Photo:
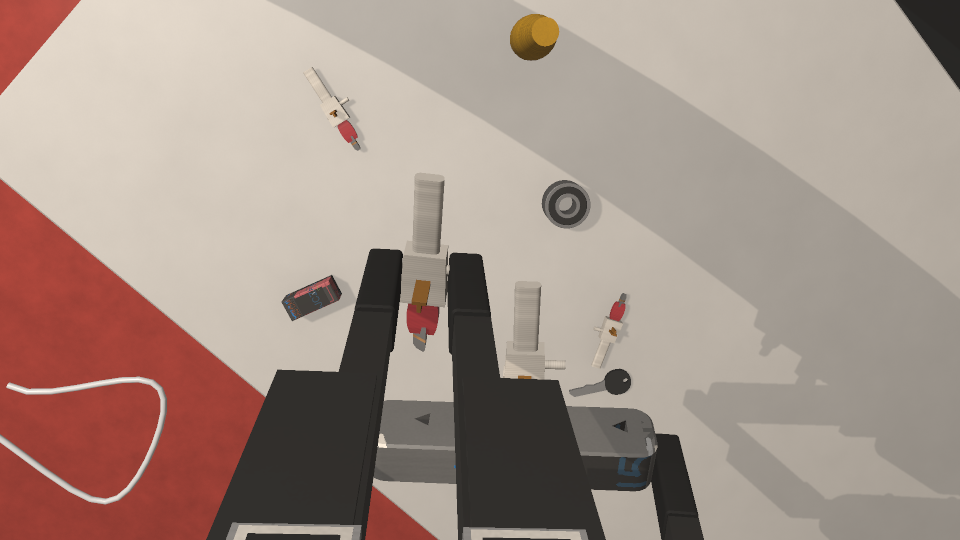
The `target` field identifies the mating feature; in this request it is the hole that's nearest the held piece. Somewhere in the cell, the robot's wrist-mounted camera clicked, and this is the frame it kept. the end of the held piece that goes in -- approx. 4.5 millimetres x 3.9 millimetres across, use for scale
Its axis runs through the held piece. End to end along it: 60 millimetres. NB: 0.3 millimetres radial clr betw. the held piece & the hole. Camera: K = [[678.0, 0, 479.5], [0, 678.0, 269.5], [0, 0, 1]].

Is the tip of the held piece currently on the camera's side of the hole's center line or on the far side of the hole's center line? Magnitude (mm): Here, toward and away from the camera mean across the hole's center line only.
1 mm to the far side
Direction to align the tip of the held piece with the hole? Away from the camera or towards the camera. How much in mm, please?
1 mm towards
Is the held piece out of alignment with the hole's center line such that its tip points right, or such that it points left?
Left
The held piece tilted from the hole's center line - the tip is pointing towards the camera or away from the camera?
Away
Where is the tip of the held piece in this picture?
(421, 348)
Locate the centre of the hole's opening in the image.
(424, 418)
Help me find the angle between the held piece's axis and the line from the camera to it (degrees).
44
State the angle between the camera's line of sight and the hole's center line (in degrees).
46
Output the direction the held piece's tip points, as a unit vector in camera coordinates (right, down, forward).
[-0.09, 0.77, 0.63]
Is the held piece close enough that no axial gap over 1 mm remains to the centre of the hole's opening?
No
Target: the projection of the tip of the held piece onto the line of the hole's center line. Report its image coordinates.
(419, 350)
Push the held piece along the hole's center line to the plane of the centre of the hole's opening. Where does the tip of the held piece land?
(425, 417)
